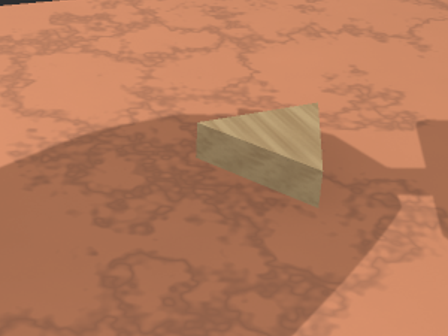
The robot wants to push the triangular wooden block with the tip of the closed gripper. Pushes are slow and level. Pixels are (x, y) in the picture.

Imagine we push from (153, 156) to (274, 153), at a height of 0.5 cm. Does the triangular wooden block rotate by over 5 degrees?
Yes.
